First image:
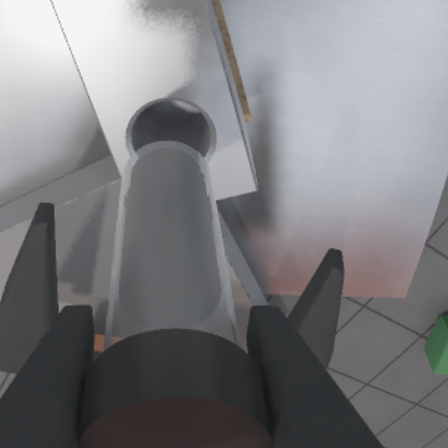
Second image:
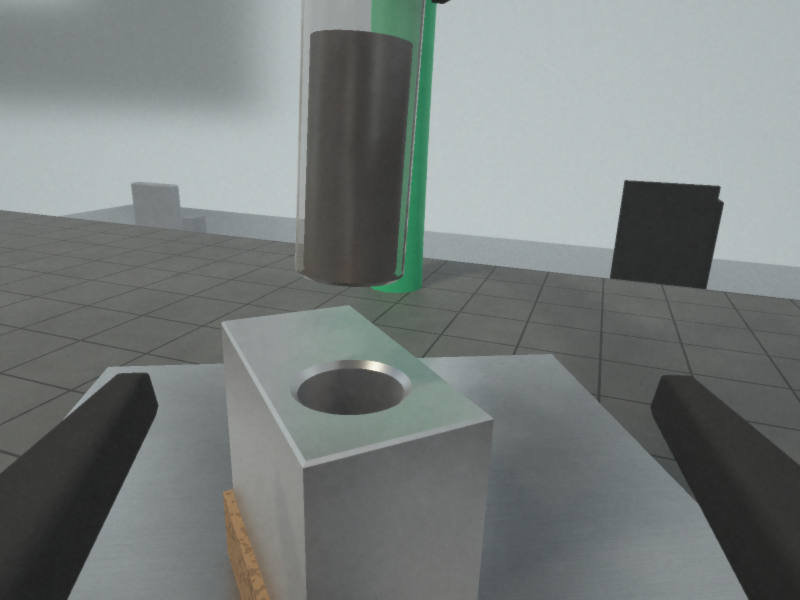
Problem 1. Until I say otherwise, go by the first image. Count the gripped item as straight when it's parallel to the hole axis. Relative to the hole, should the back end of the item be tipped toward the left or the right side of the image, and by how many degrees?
Toward the left side, 3 degrees

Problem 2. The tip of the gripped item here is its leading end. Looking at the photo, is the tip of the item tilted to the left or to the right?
To the left.

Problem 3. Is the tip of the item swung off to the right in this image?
No.

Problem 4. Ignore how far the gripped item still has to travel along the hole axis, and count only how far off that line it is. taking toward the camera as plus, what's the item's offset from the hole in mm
+0.8 mm

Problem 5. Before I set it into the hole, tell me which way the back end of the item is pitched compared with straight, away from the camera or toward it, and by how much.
Toward the camera by 2°

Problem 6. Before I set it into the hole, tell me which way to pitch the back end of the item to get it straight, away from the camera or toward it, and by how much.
Away from the camera by 2°
